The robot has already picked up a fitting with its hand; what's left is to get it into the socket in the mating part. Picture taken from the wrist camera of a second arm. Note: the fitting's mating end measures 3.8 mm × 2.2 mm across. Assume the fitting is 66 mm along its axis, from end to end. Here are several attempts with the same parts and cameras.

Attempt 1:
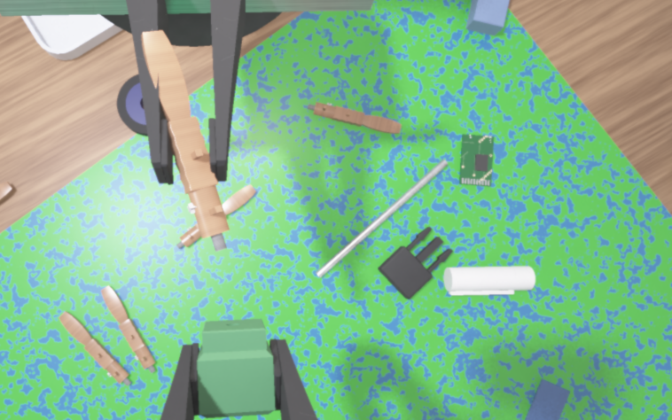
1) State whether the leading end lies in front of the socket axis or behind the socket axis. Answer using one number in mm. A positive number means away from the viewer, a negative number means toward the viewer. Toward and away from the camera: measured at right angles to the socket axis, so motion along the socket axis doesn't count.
2.6

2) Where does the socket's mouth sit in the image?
(233, 324)

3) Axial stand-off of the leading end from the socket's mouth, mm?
21.6 mm

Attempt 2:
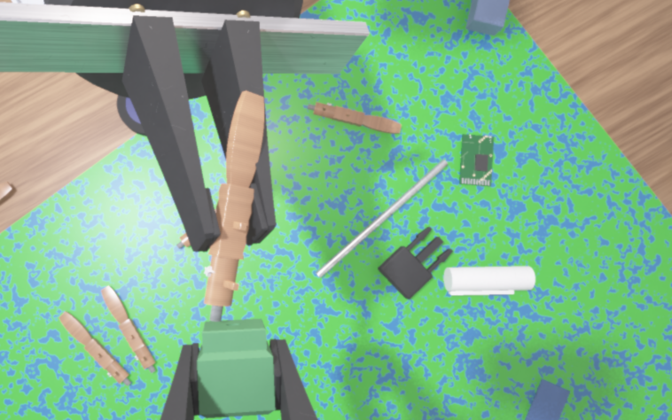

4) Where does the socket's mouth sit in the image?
(233, 324)

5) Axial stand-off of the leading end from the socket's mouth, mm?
1.4 mm

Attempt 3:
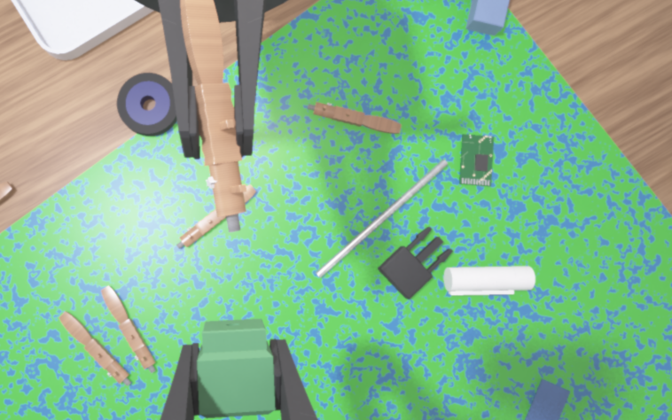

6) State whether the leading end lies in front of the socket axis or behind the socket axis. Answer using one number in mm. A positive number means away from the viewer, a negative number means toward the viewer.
-7.7

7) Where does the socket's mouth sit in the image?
(233, 324)

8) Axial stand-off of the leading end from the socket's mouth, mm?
27.0 mm

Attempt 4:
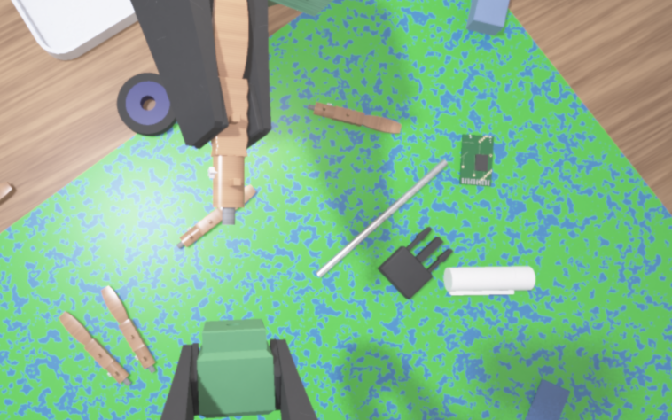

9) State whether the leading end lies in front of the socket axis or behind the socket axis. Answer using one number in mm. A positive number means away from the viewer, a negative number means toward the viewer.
-6.8

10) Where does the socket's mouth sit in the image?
(233, 324)

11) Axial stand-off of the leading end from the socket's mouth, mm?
28.9 mm
